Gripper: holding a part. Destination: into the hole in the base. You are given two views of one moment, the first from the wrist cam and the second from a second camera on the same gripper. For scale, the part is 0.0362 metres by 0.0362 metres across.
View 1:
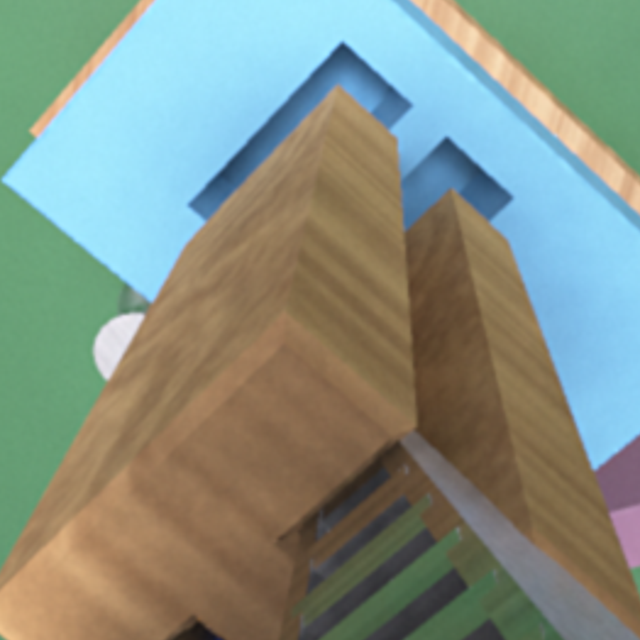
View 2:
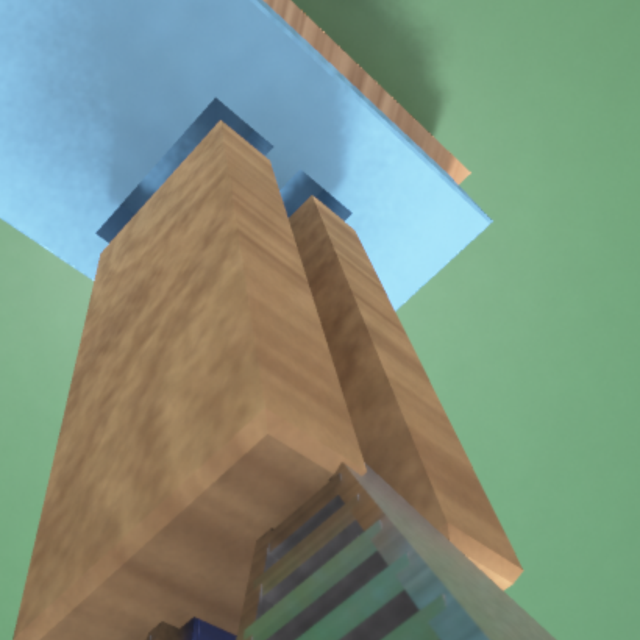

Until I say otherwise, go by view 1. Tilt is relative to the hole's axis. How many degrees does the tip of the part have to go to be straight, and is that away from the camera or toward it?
2°, toward the camera

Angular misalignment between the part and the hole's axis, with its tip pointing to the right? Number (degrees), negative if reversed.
1

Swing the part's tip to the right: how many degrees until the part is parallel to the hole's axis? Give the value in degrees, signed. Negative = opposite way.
-1

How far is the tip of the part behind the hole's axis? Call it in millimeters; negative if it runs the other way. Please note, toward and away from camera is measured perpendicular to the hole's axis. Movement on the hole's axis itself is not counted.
1.9
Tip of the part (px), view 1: [344, 238]
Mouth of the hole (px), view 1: [348, 201]
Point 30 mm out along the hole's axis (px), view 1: [345, 282]
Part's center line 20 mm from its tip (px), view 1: [338, 294]
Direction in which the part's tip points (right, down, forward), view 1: [0.08, -0.24, 0.97]
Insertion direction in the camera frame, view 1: [0.06, -0.27, 0.96]
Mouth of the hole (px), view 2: [225, 223]
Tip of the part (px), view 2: [229, 238]
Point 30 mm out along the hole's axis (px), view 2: [230, 295]
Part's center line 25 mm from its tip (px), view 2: [238, 310]
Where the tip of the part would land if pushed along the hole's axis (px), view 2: [227, 215]
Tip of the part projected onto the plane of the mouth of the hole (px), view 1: [345, 211]
